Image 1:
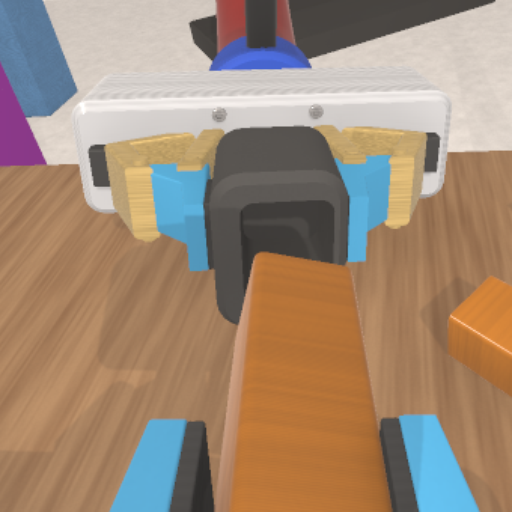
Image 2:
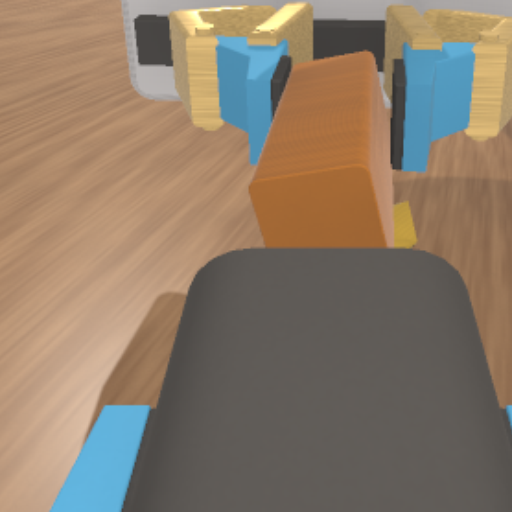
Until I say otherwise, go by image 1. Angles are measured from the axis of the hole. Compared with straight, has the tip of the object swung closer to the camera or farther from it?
closer
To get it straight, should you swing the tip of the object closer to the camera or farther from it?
farther
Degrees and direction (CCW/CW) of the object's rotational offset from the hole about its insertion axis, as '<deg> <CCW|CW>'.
13 CW
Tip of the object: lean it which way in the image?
Left
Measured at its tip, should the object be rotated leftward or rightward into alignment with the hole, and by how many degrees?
Leftward, 5°
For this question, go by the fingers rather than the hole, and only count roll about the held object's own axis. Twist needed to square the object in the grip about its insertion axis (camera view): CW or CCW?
CCW
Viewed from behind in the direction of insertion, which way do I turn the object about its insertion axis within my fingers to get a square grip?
Anticlockwise
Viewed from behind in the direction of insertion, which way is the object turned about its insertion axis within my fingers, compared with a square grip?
Clockwise
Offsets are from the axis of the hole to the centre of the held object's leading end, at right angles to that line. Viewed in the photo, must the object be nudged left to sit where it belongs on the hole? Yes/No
No
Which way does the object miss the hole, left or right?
left
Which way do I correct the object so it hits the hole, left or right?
right
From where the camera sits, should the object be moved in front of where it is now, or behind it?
behind
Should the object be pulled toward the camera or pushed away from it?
pushed
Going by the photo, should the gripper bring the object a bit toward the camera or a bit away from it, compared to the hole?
A bit away from the camera, 1.9 mm.
